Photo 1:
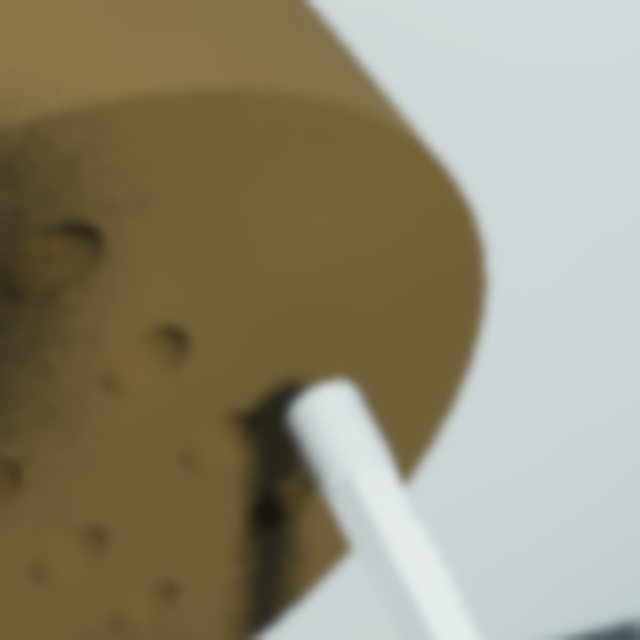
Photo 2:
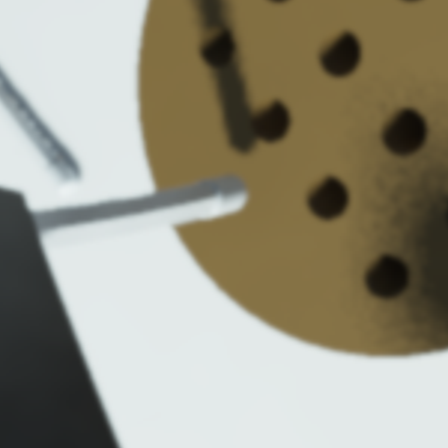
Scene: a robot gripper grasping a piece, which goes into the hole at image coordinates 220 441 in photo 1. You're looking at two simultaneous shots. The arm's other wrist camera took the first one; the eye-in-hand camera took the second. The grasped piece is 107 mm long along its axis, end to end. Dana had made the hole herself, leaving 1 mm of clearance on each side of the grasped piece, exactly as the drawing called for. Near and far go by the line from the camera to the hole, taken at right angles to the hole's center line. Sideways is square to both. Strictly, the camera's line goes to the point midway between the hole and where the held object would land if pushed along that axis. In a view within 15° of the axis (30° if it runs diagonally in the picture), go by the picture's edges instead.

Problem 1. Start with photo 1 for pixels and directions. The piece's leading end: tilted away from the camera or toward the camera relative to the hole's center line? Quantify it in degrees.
Toward, 2 degrees

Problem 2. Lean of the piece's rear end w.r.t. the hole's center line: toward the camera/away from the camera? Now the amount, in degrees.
Away, 2 degrees

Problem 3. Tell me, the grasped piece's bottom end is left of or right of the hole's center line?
Right

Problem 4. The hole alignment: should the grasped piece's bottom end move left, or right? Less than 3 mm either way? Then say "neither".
Left

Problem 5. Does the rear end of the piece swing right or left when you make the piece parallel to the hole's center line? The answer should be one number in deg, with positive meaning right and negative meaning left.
7

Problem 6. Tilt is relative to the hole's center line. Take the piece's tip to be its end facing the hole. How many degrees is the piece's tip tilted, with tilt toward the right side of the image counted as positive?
7°

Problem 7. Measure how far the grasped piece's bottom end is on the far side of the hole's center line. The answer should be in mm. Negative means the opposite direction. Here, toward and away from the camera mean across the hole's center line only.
-8.8

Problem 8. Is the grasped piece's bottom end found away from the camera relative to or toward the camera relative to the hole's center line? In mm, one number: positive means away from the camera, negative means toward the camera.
-8.8
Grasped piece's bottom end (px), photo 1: [317, 399]
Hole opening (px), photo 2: [270, 120]
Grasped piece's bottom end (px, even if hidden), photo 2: [232, 191]
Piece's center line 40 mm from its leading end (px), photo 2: [93, 220]
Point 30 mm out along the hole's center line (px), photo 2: [169, 148]
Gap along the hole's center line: 7.5 mm
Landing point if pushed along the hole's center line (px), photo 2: [255, 183]
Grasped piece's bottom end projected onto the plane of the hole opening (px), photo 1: [280, 346]
